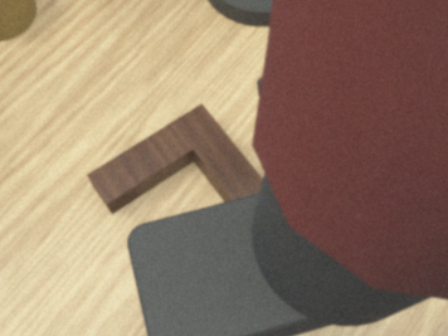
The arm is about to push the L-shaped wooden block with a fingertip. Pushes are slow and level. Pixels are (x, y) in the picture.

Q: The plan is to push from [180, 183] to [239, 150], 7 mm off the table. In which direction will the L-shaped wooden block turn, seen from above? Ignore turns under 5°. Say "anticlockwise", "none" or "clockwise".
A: none
